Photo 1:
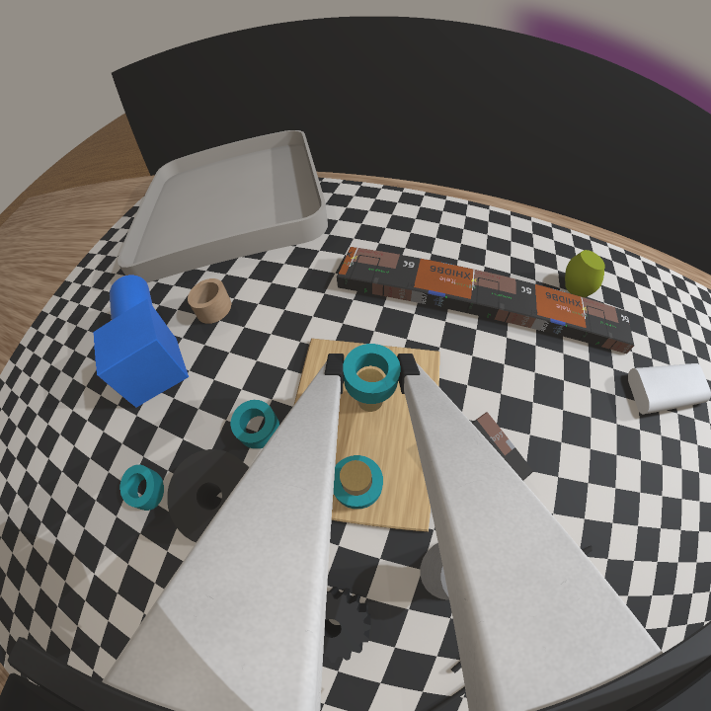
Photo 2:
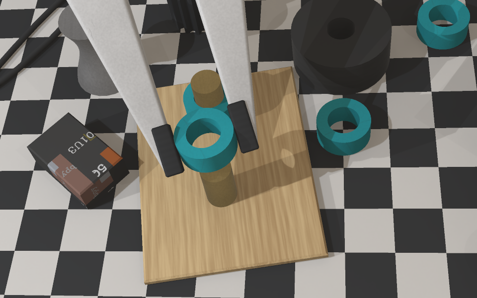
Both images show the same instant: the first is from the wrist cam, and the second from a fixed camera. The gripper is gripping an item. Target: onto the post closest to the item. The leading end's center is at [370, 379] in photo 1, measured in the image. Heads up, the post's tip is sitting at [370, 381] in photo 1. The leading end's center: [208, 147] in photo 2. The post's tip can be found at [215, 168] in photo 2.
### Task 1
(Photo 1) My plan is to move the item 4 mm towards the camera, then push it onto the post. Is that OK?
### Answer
No. That move goes the wrong way. Tilt the item's rear end 2° left, pivoting on its leading end. Move the item 4 mm away from the camera. Then slide it straight on.
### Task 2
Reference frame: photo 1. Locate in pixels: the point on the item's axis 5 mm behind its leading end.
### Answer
[371, 373]
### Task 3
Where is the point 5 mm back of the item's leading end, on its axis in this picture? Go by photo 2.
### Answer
[205, 139]
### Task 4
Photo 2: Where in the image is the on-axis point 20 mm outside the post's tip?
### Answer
[206, 136]
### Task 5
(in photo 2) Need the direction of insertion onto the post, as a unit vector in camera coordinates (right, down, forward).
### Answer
[0.11, 0.54, 0.83]
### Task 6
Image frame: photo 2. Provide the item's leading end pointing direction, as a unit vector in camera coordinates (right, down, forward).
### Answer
[0.16, 0.53, 0.84]
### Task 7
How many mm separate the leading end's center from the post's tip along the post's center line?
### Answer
8 mm
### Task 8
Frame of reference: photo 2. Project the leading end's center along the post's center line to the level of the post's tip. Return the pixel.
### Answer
[211, 159]
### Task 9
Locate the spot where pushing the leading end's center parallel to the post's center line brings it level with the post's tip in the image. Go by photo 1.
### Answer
[370, 389]
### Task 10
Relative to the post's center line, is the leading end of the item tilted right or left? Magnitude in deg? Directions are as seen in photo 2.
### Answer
right, 2°
